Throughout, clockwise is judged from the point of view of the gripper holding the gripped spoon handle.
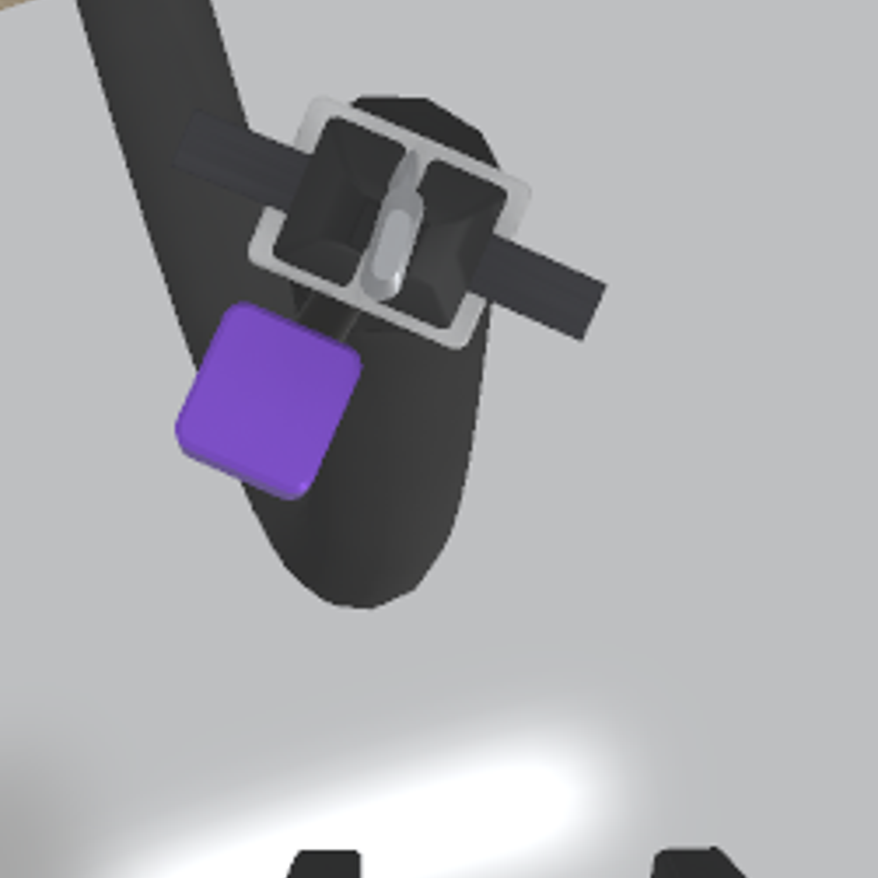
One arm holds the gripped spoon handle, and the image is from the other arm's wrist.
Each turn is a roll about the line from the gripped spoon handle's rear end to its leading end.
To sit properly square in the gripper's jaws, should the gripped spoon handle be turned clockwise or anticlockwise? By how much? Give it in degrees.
6° anticlockwise
